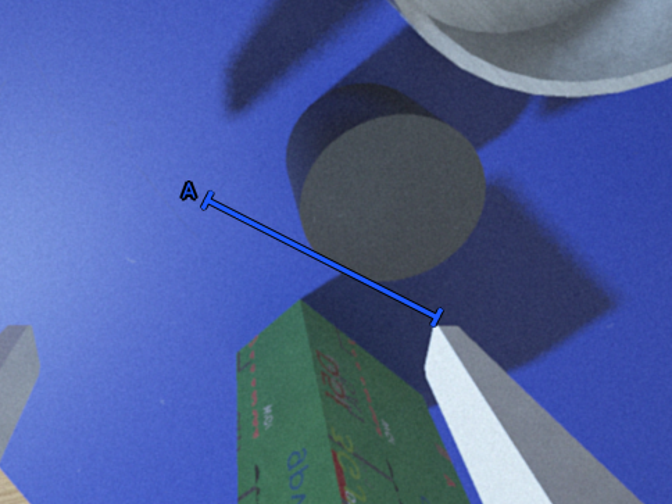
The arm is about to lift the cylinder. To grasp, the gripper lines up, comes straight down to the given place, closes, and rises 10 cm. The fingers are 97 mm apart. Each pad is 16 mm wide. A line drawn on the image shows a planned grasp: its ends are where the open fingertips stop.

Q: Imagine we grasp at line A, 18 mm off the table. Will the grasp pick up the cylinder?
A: No
